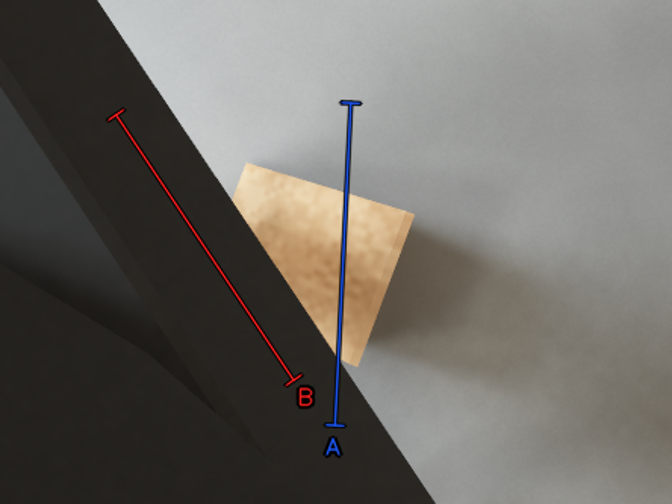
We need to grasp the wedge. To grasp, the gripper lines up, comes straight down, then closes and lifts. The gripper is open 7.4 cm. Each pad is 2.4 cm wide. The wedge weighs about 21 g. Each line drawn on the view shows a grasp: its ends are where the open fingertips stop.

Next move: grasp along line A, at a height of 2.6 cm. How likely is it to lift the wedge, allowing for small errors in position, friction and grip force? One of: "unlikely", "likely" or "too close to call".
likely
